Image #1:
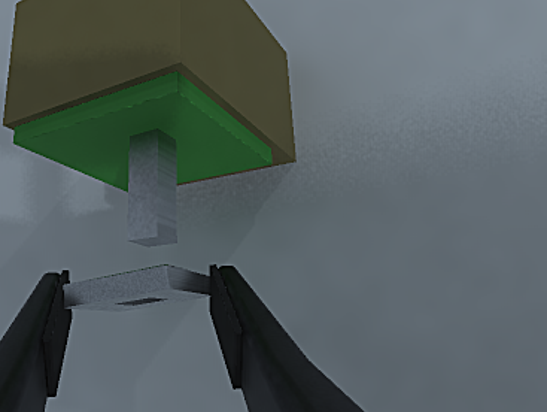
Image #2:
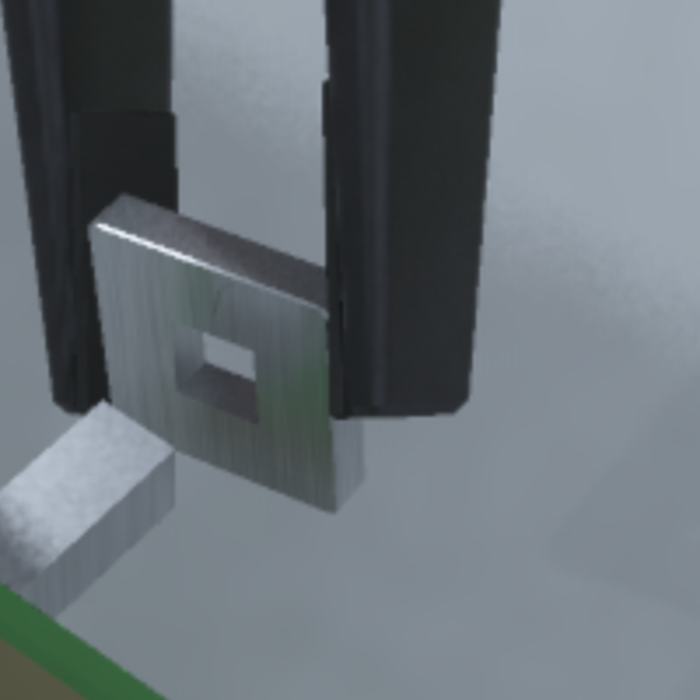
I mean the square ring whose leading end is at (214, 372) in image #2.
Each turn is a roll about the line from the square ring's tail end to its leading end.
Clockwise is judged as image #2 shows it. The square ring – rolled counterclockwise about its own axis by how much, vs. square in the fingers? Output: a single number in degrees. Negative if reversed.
-27
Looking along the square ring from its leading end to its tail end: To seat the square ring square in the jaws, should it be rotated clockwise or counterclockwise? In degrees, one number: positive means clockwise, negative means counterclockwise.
-27
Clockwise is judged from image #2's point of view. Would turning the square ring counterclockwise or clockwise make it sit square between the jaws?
counterclockwise
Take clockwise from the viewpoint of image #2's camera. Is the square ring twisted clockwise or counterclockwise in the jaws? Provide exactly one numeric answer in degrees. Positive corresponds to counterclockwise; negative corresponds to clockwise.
-27
